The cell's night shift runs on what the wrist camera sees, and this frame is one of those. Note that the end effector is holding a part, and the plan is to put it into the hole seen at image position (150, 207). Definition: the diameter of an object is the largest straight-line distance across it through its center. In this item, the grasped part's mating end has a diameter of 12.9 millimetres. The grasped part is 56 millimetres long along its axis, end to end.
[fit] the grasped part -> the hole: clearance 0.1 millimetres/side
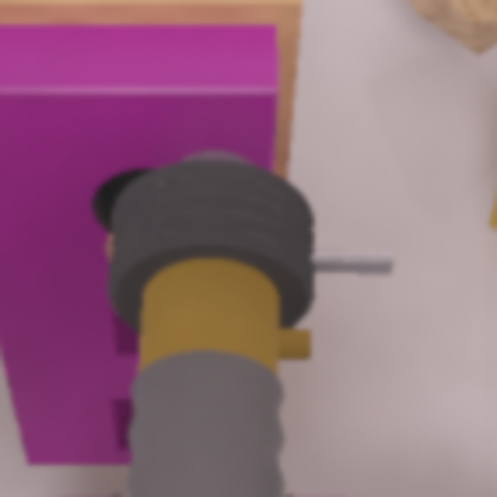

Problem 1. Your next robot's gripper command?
Move the part 7.8 mm left and 5.2 mm away from the camera. Then push it straight in.
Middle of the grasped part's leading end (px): [214, 182]
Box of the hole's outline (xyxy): [97, 171, 203, 241]
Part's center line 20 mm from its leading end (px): [210, 316]
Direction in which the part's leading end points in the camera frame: [0.03, -0.86, 0.50]
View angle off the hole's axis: 49°
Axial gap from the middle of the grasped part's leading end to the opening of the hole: 0.3 mm
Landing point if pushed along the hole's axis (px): [214, 179]
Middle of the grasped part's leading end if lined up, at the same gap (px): [150, 210]
